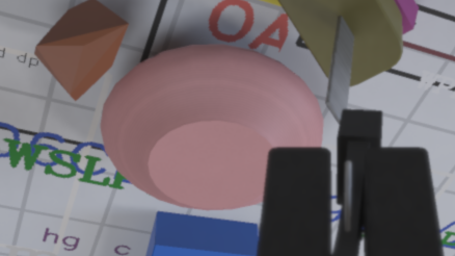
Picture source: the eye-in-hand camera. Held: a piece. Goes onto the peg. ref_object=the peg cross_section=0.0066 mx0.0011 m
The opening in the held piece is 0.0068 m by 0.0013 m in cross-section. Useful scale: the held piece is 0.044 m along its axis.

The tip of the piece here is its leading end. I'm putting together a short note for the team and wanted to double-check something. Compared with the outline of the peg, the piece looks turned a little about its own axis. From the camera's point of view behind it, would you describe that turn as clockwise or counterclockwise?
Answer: Clockwise
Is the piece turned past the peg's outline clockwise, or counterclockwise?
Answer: clockwise
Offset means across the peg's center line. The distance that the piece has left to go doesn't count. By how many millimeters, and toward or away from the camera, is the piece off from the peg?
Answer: 5.9 mm toward the camera.
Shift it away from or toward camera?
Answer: Away
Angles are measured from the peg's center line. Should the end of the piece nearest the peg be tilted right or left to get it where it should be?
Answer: left
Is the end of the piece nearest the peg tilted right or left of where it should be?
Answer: right
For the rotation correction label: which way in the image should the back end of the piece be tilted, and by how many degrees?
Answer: Right, 2°
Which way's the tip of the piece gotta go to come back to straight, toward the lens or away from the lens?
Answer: Toward
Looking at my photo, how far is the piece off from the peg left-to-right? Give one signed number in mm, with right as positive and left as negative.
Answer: +4.9 mm
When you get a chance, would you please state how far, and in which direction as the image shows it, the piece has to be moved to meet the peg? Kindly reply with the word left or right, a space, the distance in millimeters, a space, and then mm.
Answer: left 4.9 mm
